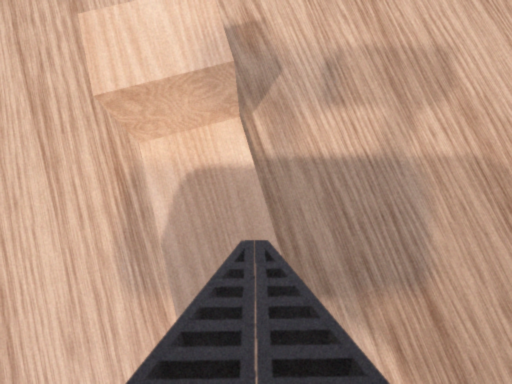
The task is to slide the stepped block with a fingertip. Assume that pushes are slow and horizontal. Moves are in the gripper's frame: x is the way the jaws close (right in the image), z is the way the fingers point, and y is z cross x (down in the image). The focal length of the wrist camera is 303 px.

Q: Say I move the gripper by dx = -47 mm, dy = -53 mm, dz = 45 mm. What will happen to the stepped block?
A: It slides along with almost no turn.

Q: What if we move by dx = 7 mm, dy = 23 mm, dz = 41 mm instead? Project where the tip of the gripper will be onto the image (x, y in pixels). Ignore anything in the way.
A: (268, 232)
